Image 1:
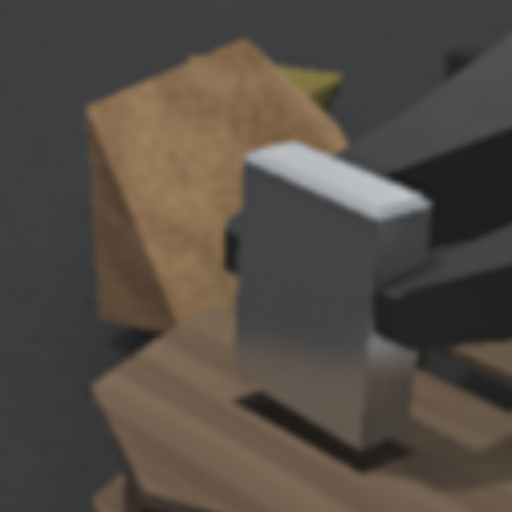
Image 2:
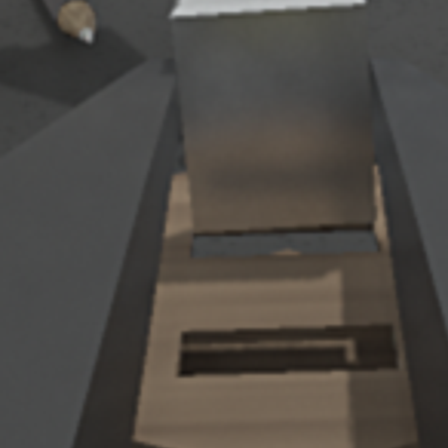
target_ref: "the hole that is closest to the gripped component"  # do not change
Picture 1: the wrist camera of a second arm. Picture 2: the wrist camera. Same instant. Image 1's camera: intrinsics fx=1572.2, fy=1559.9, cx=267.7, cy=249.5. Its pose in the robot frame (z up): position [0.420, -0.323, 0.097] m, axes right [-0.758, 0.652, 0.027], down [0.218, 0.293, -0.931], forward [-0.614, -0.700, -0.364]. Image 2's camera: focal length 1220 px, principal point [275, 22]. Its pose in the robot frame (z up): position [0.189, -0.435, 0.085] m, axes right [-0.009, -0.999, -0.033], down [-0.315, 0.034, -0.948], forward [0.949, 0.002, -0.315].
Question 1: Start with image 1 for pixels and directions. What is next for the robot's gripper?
It's lined up and straight, so guide it straight in.
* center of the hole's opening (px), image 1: [319, 425]
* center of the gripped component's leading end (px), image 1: [317, 407]
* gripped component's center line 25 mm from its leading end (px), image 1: [333, 194]
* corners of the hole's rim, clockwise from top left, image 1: [229, 400], [282, 381], [415, 452], [361, 475]
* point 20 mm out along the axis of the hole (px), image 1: [327, 257]
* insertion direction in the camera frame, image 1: [-0.03, 0.93, 0.36]
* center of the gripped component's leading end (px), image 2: [285, 218]
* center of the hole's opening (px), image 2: [284, 237]
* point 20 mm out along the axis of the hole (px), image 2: [278, 75]
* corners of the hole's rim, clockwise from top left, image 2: [193, 224], [373, 218], [379, 251], [189, 257]
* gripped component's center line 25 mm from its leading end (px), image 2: [269, 13]
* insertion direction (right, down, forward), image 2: [0.03, 0.95, 0.32]
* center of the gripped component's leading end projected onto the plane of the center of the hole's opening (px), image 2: [286, 236]
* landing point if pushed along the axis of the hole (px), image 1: [316, 425]
